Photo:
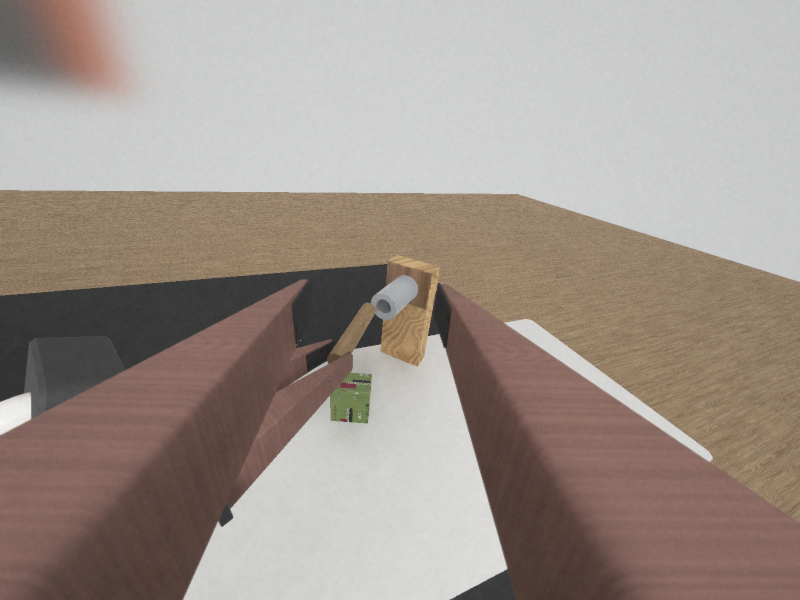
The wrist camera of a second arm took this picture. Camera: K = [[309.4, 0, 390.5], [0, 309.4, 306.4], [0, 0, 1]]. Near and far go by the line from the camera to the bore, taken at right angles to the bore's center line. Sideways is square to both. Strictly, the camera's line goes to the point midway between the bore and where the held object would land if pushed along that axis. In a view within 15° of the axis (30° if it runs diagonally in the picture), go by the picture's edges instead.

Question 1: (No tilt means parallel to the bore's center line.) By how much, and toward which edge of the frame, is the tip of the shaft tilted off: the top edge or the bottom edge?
10° toward the top edge
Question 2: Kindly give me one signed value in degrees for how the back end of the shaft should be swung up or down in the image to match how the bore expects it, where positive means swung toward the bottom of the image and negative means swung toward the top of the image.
-10°
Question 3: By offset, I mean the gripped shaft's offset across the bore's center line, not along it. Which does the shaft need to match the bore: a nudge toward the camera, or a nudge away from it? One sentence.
It needs a nudge away from the camera.
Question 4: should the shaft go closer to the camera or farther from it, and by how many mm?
farther from the camera, 9.9 mm
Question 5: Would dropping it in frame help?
Yes
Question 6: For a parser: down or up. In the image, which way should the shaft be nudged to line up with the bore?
down
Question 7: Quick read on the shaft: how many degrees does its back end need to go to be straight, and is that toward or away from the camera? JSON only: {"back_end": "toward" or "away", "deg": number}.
{"back_end": "away", "deg": 10}
